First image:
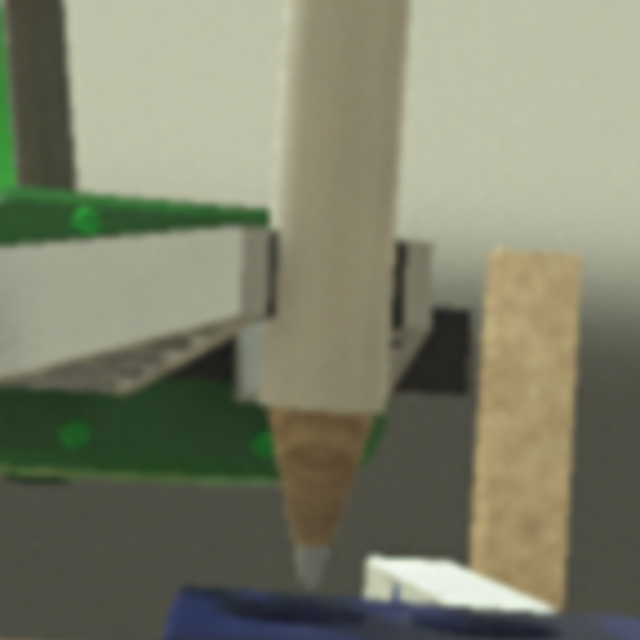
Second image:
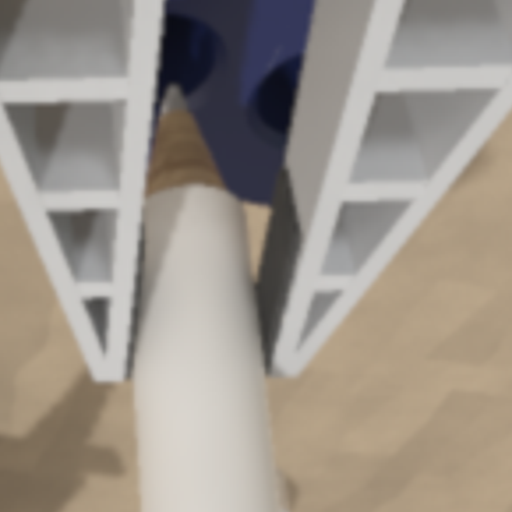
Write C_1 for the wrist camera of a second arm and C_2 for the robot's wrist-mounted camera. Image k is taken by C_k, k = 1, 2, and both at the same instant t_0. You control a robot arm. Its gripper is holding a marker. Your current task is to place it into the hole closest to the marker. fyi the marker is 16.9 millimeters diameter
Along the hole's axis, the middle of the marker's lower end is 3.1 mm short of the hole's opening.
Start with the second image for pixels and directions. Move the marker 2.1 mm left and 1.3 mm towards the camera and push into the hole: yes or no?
Yes. It's already straight, so go ahead.
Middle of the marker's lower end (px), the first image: (309,590)
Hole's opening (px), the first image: (289,612)
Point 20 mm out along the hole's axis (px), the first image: (299,462)
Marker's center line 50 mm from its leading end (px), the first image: (334,217)
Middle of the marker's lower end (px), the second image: (173,90)
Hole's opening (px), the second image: (156,70)
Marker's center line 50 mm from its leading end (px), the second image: (198,385)
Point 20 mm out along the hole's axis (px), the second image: (167,174)
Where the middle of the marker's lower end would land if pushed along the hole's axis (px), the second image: (171,74)
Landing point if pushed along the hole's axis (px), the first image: (307,614)
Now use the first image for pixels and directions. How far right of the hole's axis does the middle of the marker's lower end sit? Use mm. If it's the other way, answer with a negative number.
+2.4
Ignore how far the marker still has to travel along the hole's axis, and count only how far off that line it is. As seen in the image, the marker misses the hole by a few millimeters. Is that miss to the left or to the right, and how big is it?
To the right, 2.4 mm
